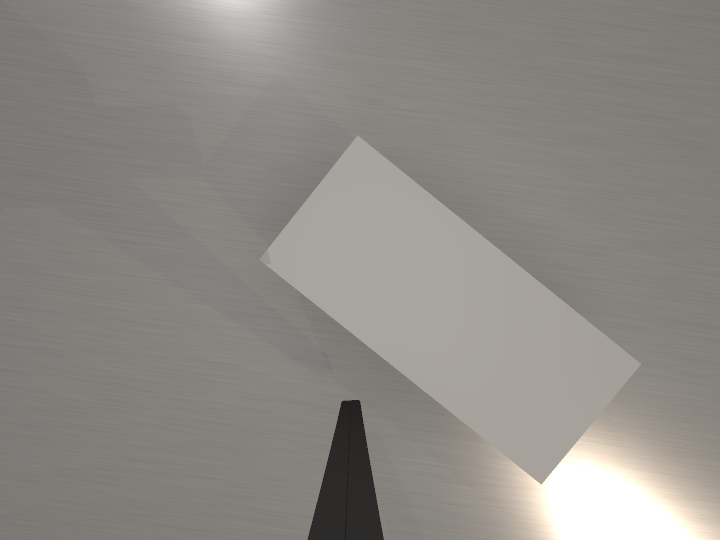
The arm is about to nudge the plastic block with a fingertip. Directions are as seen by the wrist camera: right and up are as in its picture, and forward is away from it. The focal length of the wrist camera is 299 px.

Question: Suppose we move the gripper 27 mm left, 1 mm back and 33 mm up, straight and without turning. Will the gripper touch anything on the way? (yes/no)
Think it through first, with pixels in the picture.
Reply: Path of the gripper's tip: [351, 405] to [284, 323]
Height above the table: 11 mm to 11 mm
Nothing is in the way.
Answer: no

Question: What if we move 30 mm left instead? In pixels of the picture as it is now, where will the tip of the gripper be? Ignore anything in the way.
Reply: [276, 405]

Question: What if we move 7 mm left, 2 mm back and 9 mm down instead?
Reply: [334, 429]
